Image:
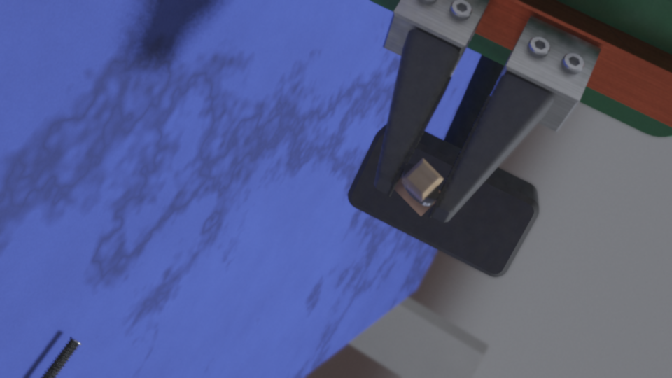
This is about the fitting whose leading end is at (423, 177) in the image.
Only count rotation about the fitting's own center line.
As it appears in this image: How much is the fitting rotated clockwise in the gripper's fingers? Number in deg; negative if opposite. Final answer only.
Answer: 19
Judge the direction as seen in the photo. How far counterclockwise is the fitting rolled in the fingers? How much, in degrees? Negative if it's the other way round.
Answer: -19
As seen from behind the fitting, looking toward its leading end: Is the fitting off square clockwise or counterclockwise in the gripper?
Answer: Counterclockwise
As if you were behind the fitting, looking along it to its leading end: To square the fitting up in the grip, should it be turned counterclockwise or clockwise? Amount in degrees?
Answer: Clockwise, 19°
